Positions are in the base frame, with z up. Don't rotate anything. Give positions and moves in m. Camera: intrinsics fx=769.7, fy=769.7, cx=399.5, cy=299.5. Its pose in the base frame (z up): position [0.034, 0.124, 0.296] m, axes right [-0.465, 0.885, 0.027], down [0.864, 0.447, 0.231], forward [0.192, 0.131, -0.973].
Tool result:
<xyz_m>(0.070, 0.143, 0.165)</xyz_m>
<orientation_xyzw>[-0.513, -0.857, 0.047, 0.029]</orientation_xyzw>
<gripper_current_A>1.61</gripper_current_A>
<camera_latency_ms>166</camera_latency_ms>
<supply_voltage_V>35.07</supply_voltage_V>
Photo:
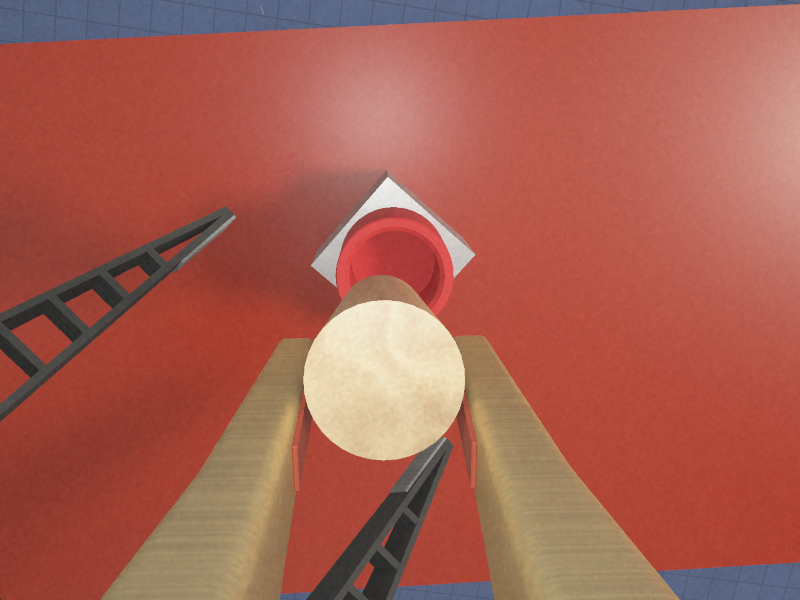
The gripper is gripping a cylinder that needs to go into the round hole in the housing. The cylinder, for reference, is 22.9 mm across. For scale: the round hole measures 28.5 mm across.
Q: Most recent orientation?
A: [-0.513, -0.857, 0.047, 0.029]
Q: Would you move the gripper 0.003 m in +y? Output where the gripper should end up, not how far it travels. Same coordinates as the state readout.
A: (0.070, 0.146, 0.165)
